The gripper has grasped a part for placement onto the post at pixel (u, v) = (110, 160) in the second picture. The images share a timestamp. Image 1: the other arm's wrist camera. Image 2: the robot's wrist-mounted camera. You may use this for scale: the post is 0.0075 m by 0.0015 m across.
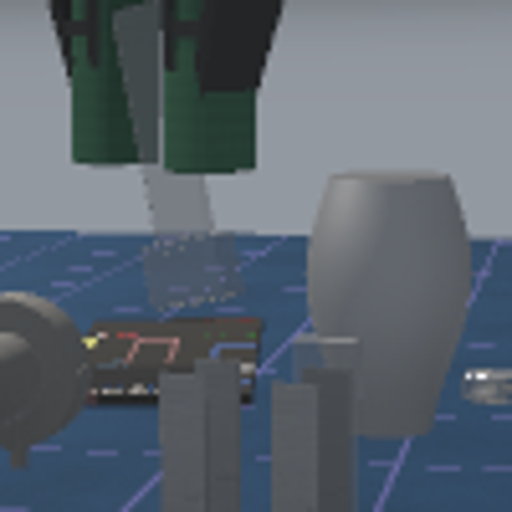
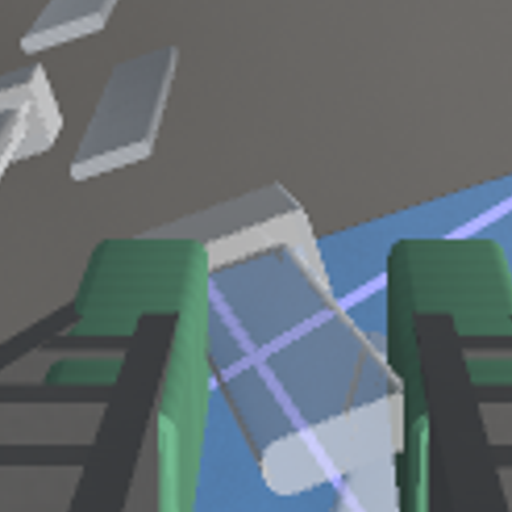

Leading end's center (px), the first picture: [198, 301]
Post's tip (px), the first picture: [217, 360]
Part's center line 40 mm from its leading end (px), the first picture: [149, 52]
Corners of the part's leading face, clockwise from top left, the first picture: [150, 311], [173, 304], [246, 292], [225, 299]
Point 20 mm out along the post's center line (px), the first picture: [216, 231]
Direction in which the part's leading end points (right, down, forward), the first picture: [0.19, 0.97, 0.13]
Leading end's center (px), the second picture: [219, 249]
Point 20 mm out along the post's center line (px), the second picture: [85, 228]
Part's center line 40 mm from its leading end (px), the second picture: [317, 404]
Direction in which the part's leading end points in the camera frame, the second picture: [-0.19, -0.14, 0.97]
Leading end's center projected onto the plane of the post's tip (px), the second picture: [222, 223]
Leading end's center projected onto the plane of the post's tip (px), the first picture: [199, 347]

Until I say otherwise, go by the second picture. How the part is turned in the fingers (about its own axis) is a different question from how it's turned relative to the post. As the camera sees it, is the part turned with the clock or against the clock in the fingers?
against

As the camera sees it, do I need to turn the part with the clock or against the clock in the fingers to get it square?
with

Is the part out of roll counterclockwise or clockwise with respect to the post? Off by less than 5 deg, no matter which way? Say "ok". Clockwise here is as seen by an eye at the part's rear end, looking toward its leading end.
ok

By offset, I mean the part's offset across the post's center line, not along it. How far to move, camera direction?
3.4 mm toward the camera.

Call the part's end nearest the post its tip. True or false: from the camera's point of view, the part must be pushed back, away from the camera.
False

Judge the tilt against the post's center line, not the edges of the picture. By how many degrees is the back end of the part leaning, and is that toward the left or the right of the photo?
10°, toward the right.

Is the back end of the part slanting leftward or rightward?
It slants rightward.

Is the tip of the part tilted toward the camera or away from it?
away

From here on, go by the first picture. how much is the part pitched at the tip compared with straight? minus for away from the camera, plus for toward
+5°

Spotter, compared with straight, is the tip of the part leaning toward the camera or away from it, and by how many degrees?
Toward the camera, 5°

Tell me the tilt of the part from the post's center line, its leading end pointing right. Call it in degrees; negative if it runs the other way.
10

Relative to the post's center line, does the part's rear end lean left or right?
Left
